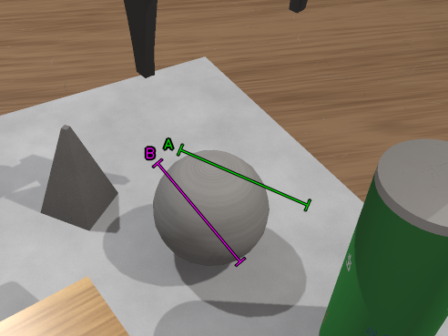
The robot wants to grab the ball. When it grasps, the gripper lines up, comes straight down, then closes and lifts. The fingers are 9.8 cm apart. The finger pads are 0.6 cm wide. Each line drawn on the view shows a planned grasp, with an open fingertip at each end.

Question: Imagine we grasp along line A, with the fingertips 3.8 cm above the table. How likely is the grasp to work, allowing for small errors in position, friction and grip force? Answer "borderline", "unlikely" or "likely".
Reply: unlikely
